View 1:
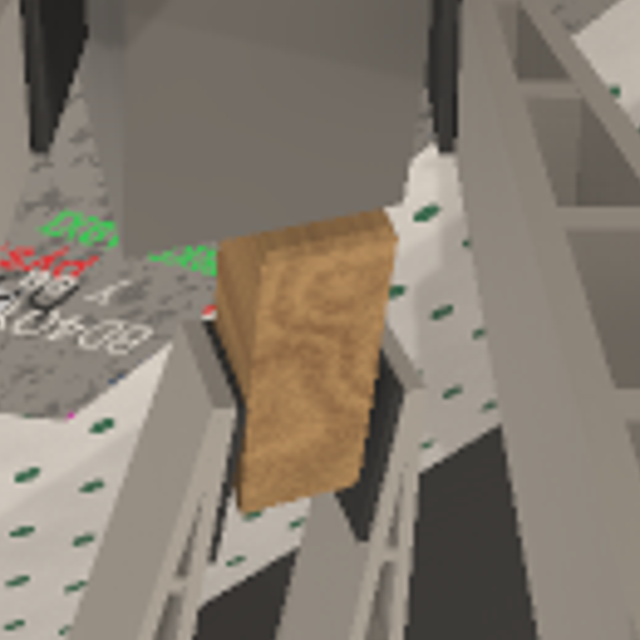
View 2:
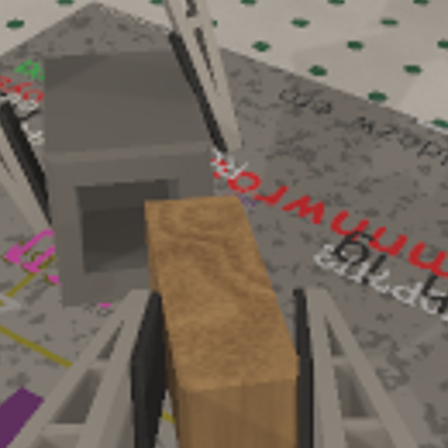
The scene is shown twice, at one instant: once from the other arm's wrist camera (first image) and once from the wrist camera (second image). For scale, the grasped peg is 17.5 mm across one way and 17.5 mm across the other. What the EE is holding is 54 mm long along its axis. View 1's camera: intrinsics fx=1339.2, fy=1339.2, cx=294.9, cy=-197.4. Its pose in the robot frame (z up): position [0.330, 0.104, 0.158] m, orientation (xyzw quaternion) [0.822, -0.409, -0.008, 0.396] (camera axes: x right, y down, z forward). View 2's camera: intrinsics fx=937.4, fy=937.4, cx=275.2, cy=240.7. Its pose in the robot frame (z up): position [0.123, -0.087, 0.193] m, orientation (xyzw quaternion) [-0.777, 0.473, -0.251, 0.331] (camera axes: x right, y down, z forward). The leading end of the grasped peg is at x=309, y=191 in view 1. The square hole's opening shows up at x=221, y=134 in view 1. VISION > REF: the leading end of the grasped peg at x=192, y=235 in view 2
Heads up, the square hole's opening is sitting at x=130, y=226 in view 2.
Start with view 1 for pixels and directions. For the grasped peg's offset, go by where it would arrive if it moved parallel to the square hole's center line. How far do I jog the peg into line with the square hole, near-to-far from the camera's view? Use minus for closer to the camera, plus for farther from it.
-1 mm

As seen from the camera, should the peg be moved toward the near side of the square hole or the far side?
near

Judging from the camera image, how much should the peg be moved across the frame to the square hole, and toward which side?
11 mm toward the left

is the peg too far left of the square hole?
no

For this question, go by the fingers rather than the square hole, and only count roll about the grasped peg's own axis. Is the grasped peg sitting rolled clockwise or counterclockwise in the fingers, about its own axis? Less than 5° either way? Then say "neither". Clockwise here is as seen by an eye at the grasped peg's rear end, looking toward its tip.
neither

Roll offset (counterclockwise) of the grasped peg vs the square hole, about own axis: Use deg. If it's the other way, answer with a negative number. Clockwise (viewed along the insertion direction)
0

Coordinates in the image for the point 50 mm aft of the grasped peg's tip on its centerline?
x=282, y=432

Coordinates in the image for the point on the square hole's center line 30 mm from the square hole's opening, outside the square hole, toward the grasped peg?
x=211, y=297

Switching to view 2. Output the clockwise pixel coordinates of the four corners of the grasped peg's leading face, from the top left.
x=149, y=204, x=231, y=196, x=233, y=265, x=154, y=273

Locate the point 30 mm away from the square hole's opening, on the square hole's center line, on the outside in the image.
x=143, y=313

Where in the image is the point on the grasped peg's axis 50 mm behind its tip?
x=237, y=409

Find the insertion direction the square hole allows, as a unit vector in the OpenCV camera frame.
[-0.20, -0.51, 0.83]

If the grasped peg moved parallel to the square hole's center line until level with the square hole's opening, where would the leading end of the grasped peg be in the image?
x=186, y=210

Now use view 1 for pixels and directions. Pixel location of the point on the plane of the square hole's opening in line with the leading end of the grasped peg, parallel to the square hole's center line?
x=315, y=133

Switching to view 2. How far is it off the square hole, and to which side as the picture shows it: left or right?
11 mm to the right
